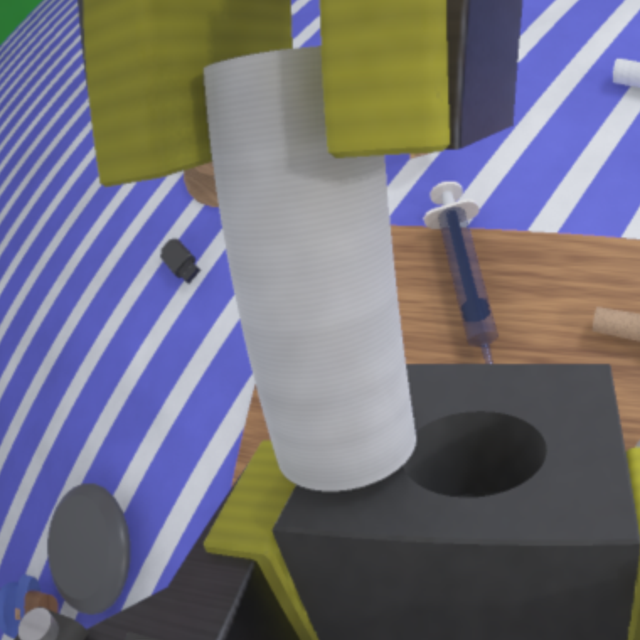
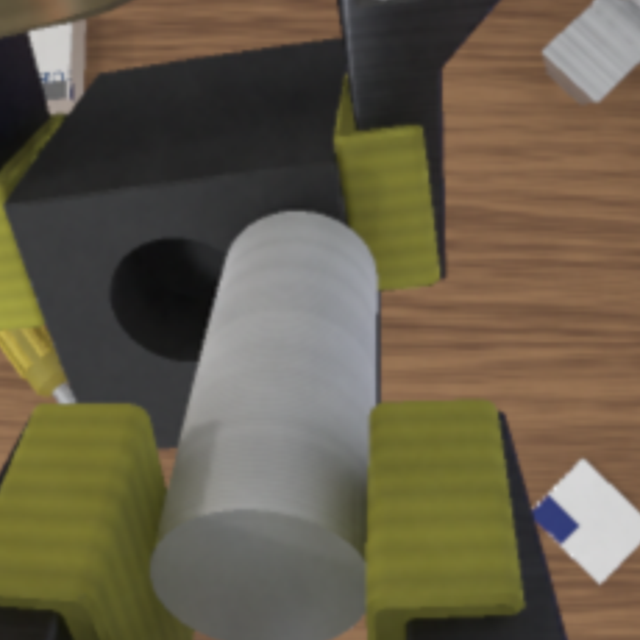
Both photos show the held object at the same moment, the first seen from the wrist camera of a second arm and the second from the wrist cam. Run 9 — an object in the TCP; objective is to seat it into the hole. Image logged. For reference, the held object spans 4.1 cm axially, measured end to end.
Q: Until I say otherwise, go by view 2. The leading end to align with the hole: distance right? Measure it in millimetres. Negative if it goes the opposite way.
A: -12
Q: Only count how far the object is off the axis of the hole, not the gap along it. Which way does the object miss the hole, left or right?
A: right
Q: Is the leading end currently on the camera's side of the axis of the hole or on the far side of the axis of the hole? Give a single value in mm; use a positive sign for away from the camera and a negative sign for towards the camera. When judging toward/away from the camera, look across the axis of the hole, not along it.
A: -8
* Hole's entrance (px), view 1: [473, 450]
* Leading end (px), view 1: [346, 445]
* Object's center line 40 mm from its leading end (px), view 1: [291, 62]
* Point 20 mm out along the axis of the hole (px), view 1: [460, 281]
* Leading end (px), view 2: [300, 278]
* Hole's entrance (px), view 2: [182, 302]
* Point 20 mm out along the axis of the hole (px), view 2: [145, 422]
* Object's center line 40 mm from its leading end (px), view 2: [261, 580]
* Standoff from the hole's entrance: 2 mm
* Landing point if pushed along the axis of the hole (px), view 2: [301, 267]
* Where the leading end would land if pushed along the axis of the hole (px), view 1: [349, 461]
